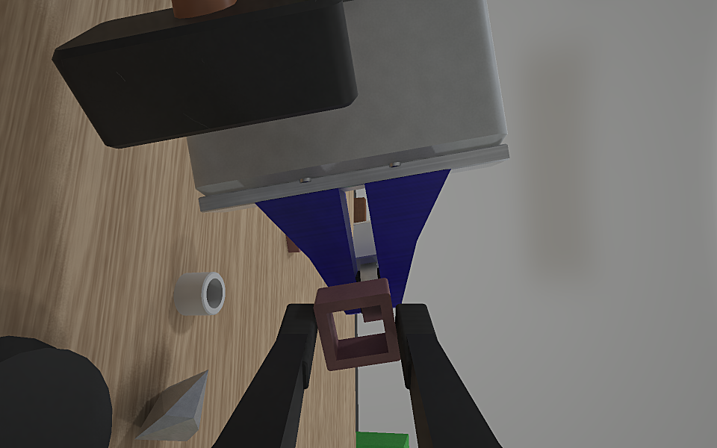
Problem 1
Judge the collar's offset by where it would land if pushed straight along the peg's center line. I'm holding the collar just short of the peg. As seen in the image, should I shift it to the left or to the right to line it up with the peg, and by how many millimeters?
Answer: To the right, 5.1 mm
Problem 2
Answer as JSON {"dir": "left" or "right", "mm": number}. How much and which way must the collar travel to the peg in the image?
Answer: {"dir": "right", "mm": 5.1}
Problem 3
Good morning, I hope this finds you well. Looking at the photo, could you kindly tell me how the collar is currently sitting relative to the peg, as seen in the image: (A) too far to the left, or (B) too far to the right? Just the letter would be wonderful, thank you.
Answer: A
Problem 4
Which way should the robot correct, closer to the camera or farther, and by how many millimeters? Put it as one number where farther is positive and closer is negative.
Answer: +2.6 mm
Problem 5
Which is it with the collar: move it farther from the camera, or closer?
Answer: Move it farther from the camera, 2.6 mm.
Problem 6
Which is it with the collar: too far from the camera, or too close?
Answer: Too close to the camera, 2.6 mm.
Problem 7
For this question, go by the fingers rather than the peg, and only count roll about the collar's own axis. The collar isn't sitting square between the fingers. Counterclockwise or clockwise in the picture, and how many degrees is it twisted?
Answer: Counterclockwise, 10°
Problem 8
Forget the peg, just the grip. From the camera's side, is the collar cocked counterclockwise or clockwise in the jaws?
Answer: counterclockwise
